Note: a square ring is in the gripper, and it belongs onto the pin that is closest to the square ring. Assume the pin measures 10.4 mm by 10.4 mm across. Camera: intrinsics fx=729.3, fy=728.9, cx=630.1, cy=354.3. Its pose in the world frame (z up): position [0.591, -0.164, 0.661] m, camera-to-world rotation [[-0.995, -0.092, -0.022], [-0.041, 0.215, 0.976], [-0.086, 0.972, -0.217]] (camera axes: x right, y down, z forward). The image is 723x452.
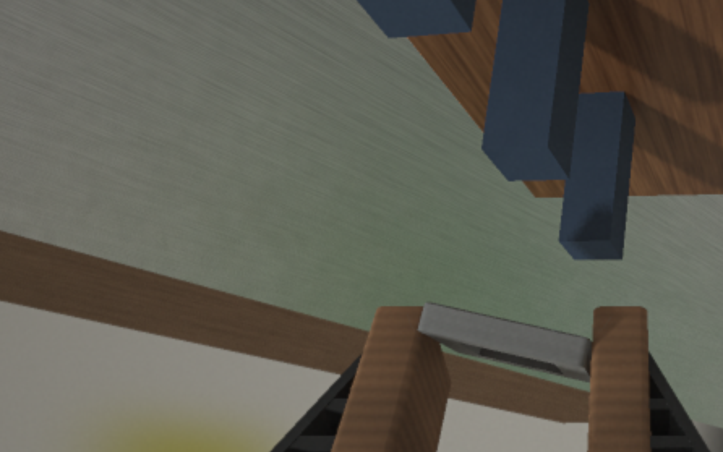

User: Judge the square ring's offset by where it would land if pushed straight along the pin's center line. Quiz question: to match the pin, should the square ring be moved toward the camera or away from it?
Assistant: Toward it

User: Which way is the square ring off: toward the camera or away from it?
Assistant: Away from the camera, 10.4 mm.

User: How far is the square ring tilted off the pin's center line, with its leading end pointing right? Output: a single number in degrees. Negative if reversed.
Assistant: 7

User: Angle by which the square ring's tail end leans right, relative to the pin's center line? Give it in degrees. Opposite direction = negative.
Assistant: -7

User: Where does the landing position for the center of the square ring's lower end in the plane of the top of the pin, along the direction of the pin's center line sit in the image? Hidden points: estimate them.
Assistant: (537, 195)

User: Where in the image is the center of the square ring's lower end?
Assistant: (520, 333)

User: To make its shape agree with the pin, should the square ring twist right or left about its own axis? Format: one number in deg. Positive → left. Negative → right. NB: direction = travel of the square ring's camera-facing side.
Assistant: 13

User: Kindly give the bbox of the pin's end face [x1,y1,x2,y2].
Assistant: [481, 146, 569, 181]

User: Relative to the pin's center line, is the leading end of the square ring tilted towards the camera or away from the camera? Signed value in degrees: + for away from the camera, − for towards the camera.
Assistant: -6

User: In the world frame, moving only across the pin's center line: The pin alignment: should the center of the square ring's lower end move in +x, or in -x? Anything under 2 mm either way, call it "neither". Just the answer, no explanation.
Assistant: neither

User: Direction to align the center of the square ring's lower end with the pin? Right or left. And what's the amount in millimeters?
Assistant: 2.3 mm left

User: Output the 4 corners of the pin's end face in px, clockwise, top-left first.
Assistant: (481, 149), (547, 146), (569, 179), (508, 181)

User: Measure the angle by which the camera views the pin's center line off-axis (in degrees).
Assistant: 64

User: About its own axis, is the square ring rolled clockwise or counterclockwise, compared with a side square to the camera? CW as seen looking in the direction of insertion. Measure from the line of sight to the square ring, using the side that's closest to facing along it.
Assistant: counterclockwise

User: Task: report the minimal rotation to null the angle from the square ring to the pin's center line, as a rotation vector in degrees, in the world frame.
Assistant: [5, -8, 0]

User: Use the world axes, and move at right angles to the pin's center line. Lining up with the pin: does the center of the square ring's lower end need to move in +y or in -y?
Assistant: -y

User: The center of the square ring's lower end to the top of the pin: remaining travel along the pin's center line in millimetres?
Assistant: 23.9 mm

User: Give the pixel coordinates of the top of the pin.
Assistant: (526, 164)

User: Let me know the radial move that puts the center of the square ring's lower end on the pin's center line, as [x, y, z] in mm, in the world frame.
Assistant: [0.8, -10.7, 0.0]

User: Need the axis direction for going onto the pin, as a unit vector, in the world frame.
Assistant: [0.00, 0.00, -1.00]
